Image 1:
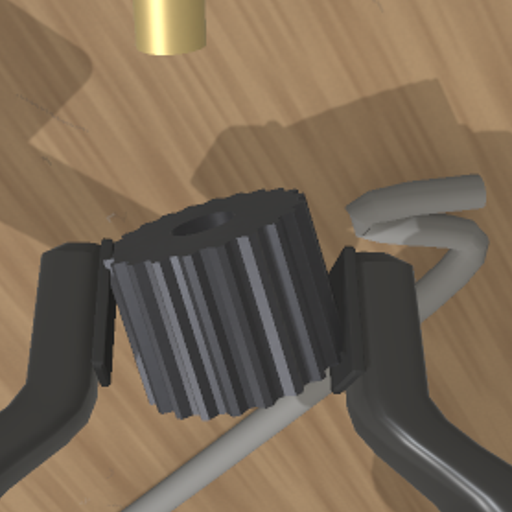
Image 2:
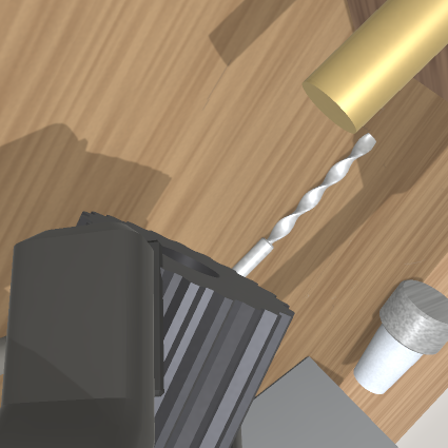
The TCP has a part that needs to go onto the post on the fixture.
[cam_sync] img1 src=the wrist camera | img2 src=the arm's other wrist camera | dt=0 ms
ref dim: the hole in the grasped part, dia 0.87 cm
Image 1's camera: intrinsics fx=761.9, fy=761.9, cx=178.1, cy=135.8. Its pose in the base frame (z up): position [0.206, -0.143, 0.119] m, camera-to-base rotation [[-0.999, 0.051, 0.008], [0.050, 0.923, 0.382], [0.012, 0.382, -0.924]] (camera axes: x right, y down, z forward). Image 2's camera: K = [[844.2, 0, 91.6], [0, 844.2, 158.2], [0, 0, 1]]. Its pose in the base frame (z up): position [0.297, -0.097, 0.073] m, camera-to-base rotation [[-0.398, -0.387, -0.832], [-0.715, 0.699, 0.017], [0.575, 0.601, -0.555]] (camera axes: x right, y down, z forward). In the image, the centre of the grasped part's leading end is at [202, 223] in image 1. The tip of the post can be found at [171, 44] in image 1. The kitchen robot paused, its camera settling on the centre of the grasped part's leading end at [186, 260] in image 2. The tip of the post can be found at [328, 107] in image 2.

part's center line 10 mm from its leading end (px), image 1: [224, 294]
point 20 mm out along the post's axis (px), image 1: [179, 196]
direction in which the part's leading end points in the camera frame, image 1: [-0.29, -0.95, -0.10]
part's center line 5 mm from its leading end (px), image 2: [169, 298]
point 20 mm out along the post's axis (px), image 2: [204, 228]
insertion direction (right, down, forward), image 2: [0.71, -0.70, -0.02]
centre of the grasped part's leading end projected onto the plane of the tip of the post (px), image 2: [333, 118]
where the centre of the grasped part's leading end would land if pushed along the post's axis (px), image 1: [194, 43]
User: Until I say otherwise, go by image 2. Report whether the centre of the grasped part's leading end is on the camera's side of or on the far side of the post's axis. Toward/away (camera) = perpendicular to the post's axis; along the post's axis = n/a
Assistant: far side
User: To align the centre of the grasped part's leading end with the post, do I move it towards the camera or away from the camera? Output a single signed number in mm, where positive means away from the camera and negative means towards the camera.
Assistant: -2
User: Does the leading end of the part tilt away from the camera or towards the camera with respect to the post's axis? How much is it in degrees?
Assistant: 7° towards
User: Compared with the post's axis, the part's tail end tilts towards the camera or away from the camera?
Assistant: away
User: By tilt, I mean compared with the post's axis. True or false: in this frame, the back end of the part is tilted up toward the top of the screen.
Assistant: False
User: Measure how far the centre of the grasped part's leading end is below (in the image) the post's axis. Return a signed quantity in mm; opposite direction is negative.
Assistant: 1
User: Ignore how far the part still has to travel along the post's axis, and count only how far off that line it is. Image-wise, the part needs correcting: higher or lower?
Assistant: Higher
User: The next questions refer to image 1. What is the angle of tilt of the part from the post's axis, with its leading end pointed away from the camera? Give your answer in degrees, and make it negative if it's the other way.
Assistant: 16
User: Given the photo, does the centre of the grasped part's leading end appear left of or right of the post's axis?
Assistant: right
